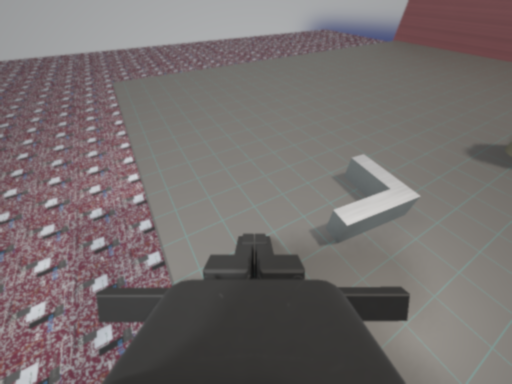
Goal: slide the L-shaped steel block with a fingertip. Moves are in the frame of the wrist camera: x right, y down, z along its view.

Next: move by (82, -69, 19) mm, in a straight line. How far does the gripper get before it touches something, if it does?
All the way
